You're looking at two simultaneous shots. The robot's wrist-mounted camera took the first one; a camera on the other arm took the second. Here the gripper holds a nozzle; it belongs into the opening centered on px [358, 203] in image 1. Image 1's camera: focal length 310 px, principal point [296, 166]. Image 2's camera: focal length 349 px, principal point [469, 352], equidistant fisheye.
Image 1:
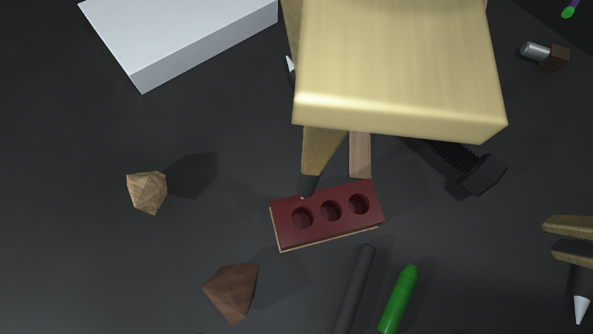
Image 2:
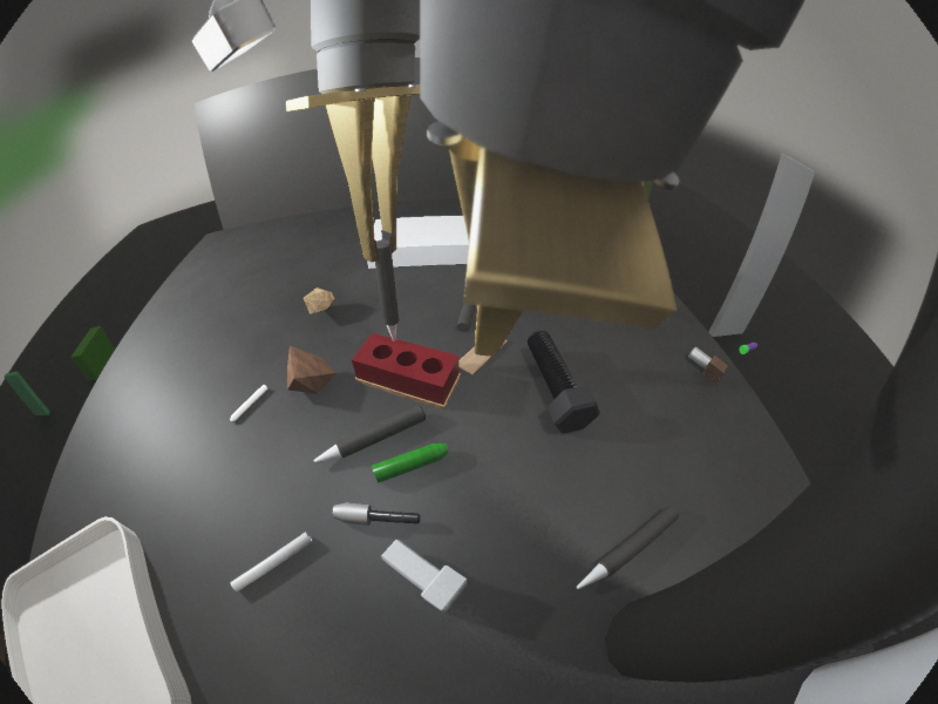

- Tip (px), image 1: [302, 197]
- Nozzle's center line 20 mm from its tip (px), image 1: [305, 189]
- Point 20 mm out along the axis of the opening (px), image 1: [367, 195]
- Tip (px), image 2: [394, 340]
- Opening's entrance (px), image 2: [432, 365]
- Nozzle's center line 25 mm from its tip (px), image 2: [390, 314]
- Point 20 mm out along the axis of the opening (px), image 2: [431, 345]
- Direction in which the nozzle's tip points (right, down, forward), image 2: [-0.03, 0.72, 0.69]
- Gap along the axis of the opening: 1.2 mm
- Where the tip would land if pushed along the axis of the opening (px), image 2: [394, 341]
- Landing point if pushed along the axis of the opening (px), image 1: [302, 198]
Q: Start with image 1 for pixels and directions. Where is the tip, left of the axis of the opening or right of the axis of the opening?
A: Left
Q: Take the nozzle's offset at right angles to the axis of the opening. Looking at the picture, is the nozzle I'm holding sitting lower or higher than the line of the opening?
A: higher
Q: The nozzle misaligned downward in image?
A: No
